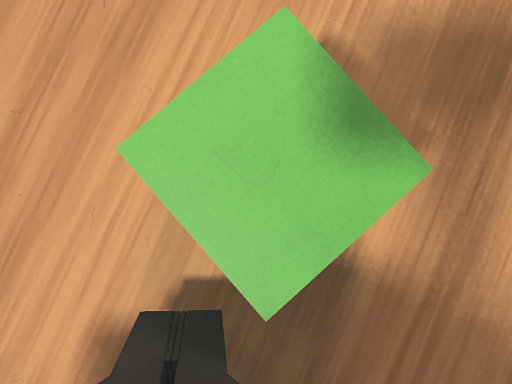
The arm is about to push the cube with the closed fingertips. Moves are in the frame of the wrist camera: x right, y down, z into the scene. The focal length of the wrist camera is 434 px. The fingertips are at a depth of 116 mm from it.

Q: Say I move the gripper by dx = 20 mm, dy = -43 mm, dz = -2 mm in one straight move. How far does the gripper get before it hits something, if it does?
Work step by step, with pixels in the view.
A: Path of the gripper's tip: (183, 344) to (256, 181)
Height above the table: 16 mm to 21 mm
After 10 mm, a finger hits the cube at (237, 274).
Answer: About 10 mm

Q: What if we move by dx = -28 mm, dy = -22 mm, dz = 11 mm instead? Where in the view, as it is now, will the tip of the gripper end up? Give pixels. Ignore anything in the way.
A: (91, 255)

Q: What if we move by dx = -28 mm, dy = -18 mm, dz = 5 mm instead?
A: (84, 275)
